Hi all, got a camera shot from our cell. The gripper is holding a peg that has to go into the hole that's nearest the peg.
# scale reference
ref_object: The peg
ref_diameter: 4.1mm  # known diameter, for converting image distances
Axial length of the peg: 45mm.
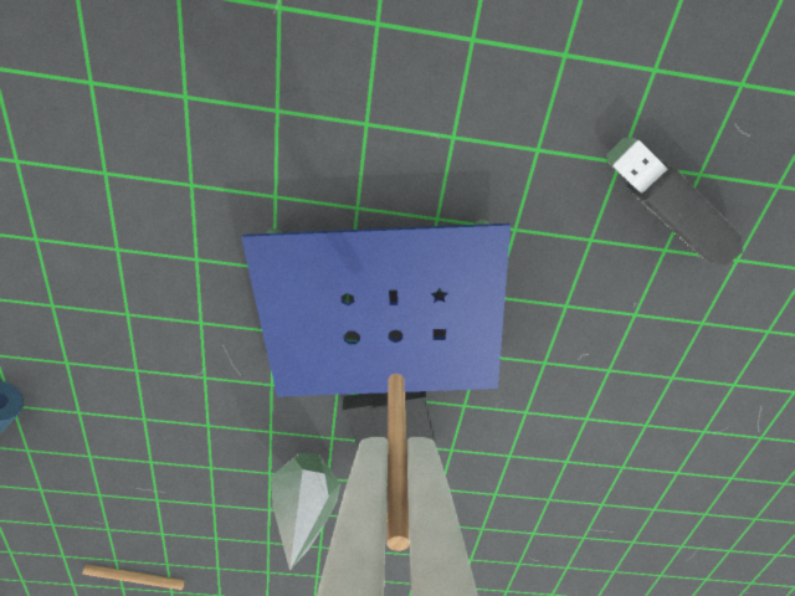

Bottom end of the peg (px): (396, 380)
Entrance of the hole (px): (395, 336)
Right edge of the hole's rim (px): (403, 336)
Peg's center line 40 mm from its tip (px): (398, 520)
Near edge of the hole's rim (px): (395, 329)
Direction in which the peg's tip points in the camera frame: [-0.01, -0.50, 0.86]
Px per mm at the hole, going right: 3.3
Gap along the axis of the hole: 24.0 mm
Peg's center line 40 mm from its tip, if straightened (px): (396, 520)
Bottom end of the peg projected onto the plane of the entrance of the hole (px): (396, 327)
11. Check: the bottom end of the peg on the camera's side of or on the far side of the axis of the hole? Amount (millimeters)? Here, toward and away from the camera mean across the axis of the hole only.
Camera's side, 3.1 mm
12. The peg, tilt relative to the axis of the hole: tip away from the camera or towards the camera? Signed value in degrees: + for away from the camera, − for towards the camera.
0
